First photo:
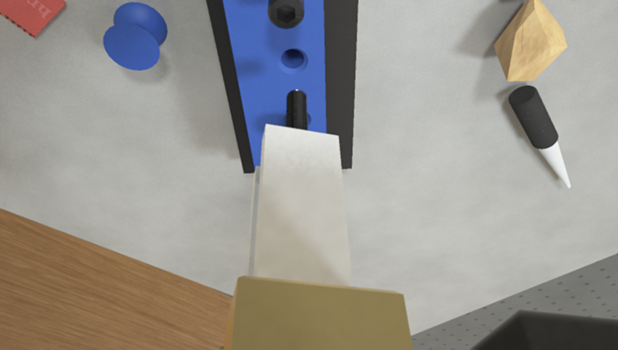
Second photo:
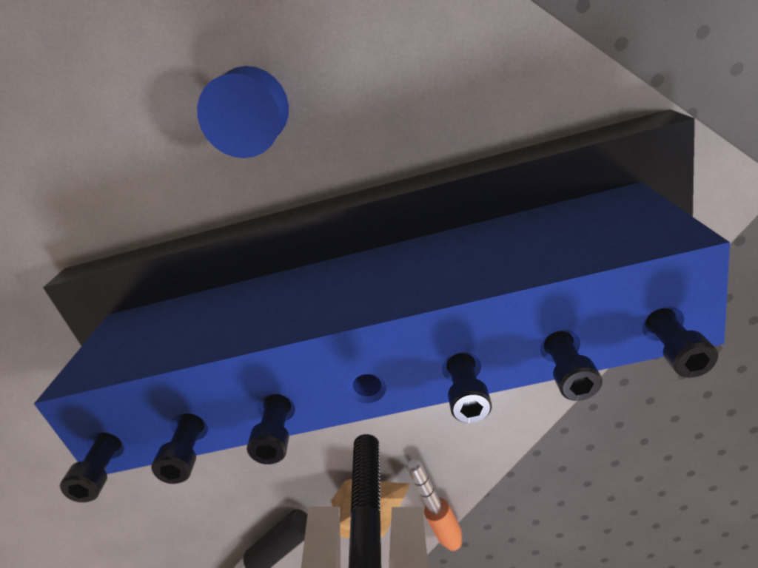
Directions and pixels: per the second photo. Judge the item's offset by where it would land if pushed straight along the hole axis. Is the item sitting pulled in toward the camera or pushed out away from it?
Pushed out away from the camera, 1 mm.
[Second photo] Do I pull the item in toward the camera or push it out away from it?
Pull it in toward the camera, 1 mm.
